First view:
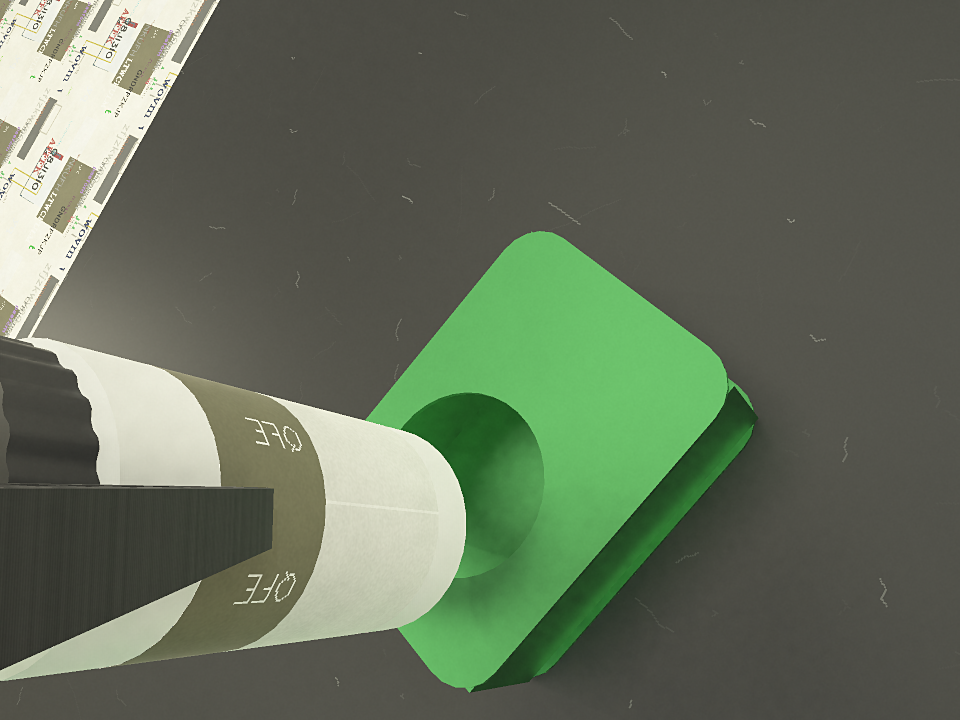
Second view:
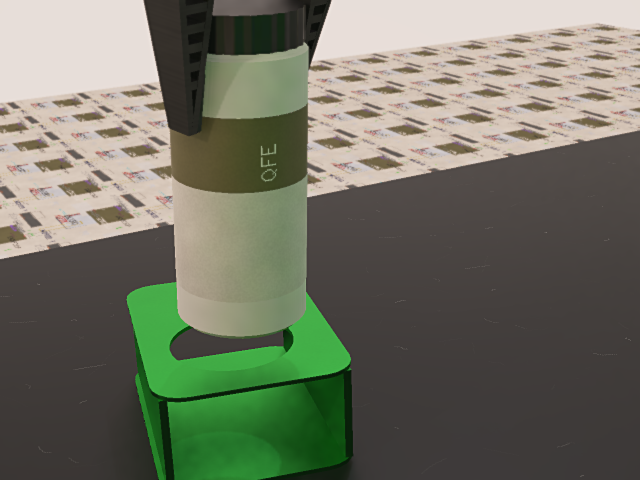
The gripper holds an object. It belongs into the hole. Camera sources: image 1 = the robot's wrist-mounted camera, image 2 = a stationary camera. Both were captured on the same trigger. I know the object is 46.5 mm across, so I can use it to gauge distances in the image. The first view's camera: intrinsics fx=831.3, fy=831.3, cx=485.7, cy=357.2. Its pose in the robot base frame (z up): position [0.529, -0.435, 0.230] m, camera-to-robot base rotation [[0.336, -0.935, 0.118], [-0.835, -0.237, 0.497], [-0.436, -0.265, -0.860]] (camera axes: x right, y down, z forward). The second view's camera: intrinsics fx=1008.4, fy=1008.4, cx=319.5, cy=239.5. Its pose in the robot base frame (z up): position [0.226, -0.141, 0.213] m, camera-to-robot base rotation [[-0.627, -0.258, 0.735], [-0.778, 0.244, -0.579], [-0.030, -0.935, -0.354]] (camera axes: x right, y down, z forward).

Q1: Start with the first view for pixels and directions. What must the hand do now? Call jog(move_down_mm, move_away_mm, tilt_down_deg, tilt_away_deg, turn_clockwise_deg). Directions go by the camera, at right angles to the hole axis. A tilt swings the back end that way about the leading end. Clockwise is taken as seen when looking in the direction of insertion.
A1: jog(-14.6, -6.5, -3, 0, 0)
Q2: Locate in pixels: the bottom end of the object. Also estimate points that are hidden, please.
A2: (383, 527)
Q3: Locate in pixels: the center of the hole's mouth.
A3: (458, 482)
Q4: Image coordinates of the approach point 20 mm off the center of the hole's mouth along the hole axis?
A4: (419, 471)
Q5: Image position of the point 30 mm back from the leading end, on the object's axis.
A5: (304, 522)
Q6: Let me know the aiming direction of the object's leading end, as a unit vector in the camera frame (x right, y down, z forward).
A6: [0.44, 0.21, 0.87]
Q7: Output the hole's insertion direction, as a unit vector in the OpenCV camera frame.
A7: [0.44, 0.27, 0.86]
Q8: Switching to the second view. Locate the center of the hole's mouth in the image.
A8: (231, 341)
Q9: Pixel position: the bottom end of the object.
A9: (242, 311)
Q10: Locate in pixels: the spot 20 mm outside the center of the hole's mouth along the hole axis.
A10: (228, 293)
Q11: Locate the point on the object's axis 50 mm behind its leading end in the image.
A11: (240, 181)
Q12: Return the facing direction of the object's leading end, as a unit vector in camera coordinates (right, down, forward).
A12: [-0.01, 0.92, 0.38]
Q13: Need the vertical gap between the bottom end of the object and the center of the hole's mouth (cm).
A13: 1.94 cm
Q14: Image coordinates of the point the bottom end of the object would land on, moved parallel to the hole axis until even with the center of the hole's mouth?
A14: (245, 358)
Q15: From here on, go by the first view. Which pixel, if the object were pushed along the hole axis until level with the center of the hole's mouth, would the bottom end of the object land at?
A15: (424, 533)
